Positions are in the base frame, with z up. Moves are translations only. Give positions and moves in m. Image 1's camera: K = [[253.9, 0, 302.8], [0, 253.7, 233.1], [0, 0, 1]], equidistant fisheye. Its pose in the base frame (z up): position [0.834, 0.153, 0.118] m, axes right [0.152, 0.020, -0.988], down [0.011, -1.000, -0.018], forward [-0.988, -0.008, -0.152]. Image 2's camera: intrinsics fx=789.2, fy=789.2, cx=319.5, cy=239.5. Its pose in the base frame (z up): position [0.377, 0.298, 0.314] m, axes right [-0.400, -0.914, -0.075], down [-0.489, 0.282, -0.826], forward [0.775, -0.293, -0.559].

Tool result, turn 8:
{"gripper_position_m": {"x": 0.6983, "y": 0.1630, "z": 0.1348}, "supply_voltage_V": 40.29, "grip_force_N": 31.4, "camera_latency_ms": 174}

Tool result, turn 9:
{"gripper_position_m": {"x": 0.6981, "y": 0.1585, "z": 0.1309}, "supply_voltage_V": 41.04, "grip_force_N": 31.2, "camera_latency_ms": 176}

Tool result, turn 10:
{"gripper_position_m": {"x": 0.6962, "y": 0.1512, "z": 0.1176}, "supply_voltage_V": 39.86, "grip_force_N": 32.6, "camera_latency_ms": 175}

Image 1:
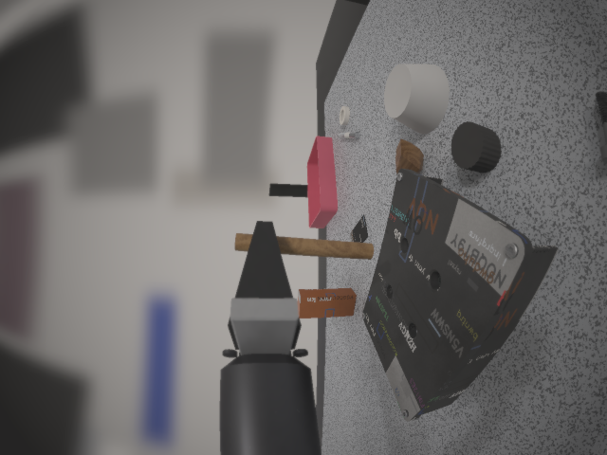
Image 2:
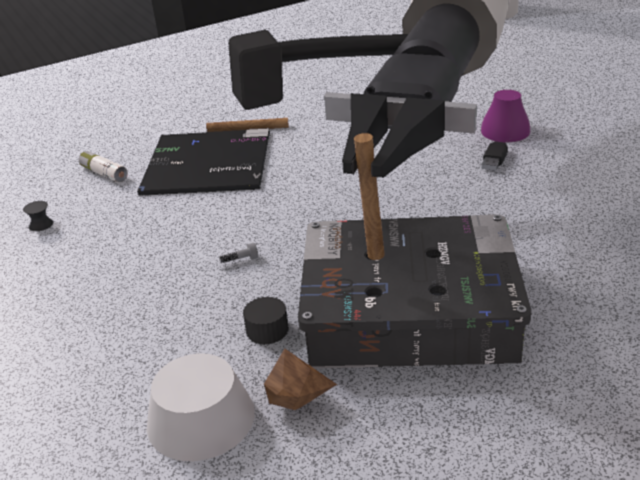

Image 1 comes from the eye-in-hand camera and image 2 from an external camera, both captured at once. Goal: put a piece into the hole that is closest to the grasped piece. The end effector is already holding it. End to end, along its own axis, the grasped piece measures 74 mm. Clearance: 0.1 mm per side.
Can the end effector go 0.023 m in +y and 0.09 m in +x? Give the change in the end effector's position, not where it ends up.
{"x": 0.0900, "y": 0.0230, "z": 0.0000}
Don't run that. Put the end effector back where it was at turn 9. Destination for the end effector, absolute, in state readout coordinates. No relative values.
{"x": 0.6981, "y": 0.1585, "z": 0.1309}
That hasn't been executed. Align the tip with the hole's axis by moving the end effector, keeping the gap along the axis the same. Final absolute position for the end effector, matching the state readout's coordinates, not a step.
{"x": 0.6941, "y": 0.1544, "z": 0.1176}
